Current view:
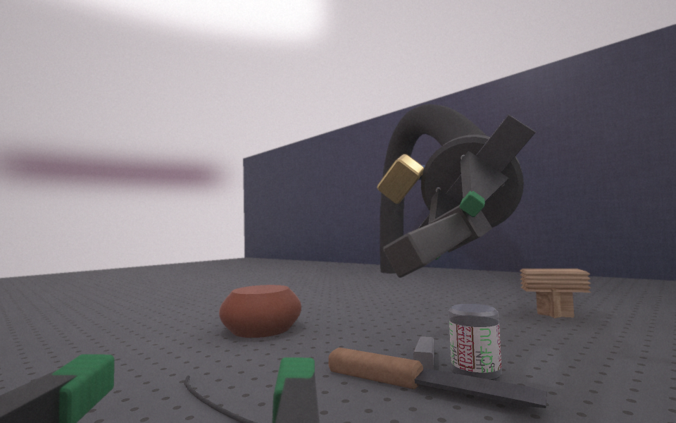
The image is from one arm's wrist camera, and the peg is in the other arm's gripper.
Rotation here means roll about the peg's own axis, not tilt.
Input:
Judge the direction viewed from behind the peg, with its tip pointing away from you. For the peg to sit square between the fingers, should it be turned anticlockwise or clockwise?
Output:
clockwise

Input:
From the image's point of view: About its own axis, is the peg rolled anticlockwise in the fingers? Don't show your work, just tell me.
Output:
no

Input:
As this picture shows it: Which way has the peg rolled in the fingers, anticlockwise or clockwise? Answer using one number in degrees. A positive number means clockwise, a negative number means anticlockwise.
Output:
20

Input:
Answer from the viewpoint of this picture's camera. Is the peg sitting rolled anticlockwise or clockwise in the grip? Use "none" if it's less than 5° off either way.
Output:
clockwise
